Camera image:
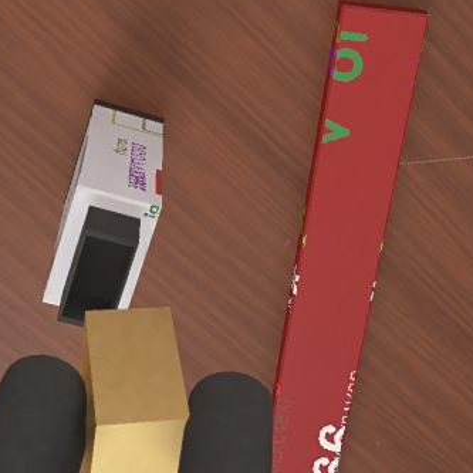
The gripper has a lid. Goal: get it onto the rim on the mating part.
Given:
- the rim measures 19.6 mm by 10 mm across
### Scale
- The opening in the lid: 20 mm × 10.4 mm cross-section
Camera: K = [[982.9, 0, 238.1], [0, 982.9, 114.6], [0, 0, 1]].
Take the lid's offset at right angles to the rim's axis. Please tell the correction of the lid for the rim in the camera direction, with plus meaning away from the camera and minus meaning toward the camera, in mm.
-6 mm
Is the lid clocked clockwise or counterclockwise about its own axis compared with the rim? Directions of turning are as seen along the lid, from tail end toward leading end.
Counterclockwise
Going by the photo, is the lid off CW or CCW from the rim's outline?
It's off 12° CCW.
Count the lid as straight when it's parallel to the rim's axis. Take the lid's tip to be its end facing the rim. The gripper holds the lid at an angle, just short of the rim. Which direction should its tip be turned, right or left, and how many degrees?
Right, 10 degrees
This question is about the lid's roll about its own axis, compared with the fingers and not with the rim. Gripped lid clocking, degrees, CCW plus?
-6°
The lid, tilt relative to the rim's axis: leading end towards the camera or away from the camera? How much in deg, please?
18 degrees towards
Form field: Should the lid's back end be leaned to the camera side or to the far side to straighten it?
The back end should be leaned 18° to the camera side.
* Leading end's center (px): (121, 353)
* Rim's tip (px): (97, 282)
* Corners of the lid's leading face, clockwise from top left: (85, 309), (169, 305), (154, 392), (76, 397)
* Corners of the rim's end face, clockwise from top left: (84, 228), (139, 242), (109, 333), (56, 320)
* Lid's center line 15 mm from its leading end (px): (131, 428)
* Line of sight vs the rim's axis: 30 degrees
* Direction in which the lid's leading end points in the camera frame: [-0.19, -0.62, 0.76]
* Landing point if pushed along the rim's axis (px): (124, 312)
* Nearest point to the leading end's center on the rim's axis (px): (92, 321)
